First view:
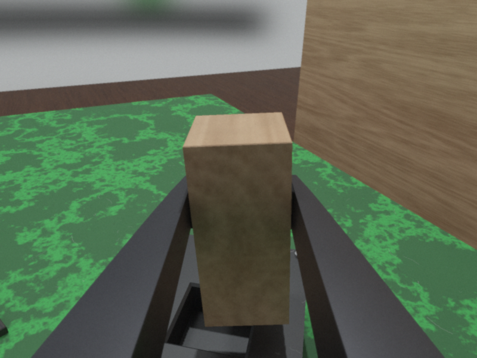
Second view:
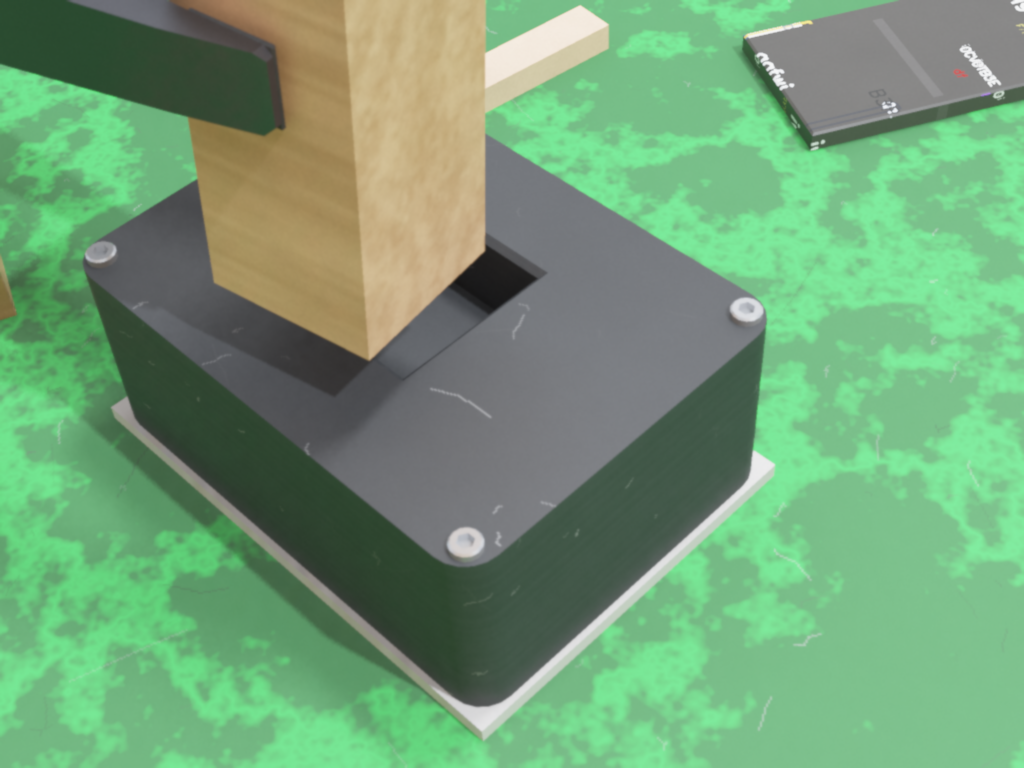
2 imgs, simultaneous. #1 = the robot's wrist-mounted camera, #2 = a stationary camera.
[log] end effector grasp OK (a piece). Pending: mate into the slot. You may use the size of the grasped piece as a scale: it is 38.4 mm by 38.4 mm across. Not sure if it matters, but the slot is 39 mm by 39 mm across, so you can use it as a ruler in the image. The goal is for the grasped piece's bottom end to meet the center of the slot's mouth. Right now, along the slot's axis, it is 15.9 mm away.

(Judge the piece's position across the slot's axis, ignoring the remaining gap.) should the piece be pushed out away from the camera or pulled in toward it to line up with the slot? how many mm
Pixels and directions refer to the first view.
pushed out away from the camera, 0.9 mm

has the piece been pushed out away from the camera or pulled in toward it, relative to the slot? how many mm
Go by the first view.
pulled in toward the camera, 0.9 mm

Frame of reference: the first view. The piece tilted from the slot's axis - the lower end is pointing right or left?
right

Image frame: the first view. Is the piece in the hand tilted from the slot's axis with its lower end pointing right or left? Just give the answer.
right

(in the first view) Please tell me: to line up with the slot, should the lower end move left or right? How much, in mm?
left, 16.0 mm

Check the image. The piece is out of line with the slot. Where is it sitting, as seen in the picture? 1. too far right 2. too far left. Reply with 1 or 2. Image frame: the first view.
1

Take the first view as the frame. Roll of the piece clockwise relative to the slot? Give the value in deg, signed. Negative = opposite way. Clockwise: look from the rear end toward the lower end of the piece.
-11

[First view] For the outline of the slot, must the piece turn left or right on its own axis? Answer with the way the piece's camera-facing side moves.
left

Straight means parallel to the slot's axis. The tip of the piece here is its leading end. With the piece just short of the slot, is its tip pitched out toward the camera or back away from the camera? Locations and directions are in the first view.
Out toward the camera

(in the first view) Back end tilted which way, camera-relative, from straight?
Away from the camera.
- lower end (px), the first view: (246, 295)
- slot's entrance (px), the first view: (215, 316)
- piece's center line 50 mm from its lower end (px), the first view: (242, 210)
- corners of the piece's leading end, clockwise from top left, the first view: (211, 271), (281, 269), (289, 324), (205, 327)
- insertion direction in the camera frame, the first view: [-0.02, 0.88, 0.47]
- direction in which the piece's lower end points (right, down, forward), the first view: [0.04, 0.89, 0.45]
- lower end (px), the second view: (351, 267)
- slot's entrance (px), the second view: (408, 277)
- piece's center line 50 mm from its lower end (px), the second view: (334, 55)
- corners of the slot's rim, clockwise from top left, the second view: (279, 282), (413, 192), (537, 273), (402, 373)
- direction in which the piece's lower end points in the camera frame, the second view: [-0.01, 0.70, 0.72]
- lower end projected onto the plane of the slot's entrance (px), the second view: (360, 323)
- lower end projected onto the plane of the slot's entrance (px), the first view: (245, 317)
